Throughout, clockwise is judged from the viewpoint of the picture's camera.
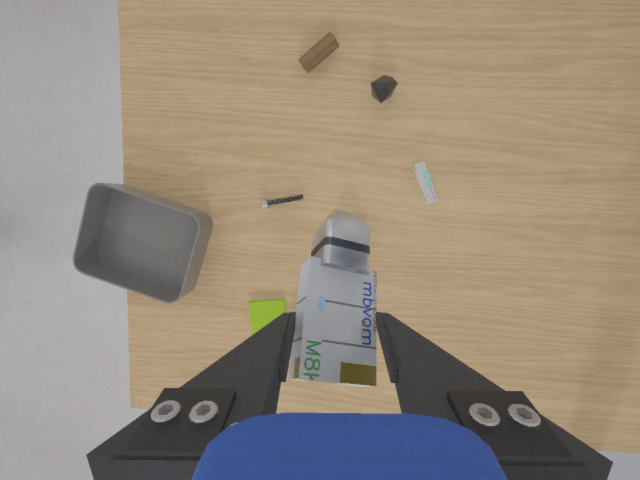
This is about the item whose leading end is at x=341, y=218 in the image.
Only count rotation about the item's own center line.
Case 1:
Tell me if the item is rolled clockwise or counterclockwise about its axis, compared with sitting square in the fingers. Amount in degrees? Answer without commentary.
Clockwise, 22.1 degrees
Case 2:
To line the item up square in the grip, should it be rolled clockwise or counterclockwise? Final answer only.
Counterclockwise
